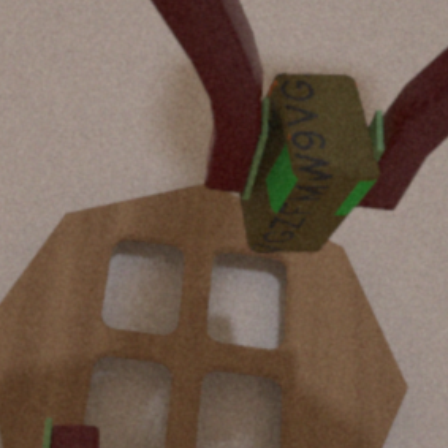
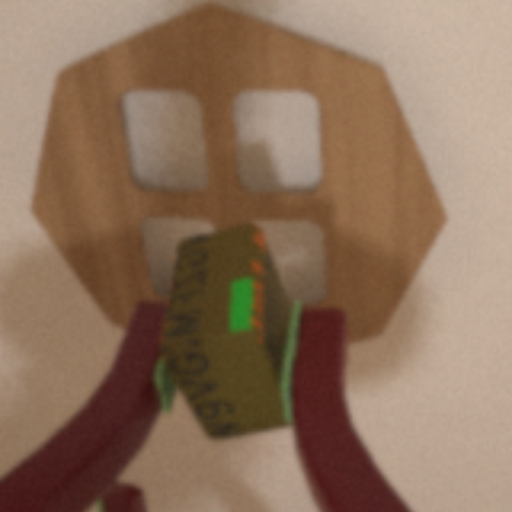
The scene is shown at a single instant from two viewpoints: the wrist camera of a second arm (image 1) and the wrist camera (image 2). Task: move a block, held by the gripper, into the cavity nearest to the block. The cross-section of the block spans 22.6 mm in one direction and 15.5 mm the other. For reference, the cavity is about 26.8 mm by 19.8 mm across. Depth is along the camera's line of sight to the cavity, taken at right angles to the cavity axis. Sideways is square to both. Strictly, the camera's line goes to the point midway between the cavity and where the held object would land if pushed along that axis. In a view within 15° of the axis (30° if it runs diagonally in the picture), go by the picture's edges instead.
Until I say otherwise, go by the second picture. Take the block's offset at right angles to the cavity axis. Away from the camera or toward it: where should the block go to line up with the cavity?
Toward it
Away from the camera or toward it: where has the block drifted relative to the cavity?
Away from it
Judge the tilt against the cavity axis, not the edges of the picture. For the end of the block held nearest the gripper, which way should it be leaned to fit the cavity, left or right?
left
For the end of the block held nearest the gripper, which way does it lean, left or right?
right
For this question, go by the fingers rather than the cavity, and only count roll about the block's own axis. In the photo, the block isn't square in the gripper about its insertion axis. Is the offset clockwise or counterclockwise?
Counterclockwise
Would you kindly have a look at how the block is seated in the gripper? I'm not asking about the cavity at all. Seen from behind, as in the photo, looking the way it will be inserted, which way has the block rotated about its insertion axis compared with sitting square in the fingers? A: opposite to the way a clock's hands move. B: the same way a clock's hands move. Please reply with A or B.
A
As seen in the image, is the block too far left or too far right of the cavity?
Too far left
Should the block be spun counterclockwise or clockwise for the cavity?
Clockwise
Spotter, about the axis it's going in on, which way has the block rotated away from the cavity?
Counterclockwise
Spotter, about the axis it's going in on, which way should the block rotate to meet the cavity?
Clockwise
